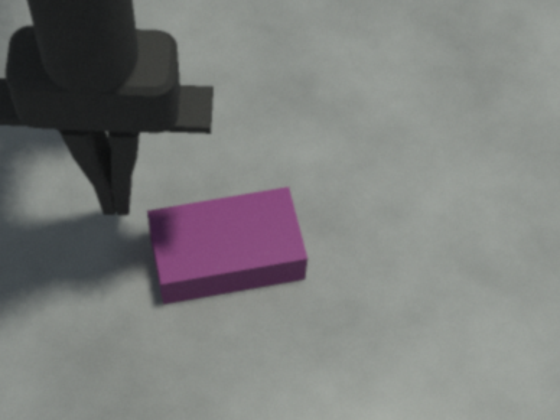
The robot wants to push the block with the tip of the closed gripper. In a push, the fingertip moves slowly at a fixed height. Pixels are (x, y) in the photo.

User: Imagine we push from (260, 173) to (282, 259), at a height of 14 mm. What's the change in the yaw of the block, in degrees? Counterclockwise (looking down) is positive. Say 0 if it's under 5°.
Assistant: -52
